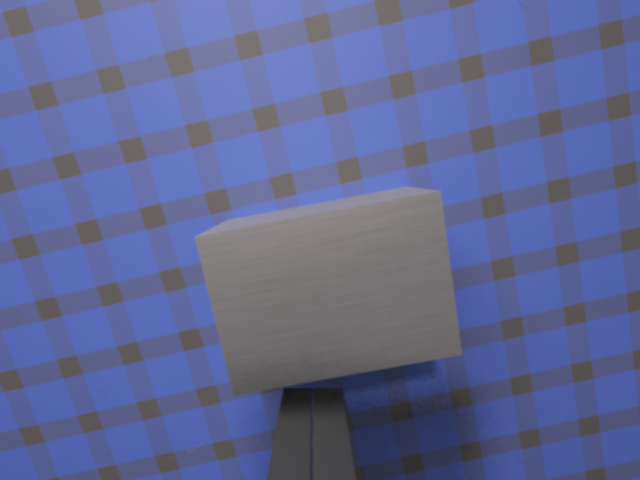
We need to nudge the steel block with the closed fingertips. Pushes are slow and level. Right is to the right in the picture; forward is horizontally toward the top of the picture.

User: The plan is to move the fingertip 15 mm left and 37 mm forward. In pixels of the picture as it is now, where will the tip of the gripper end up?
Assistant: (262, 297)

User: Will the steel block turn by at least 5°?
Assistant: Yes.
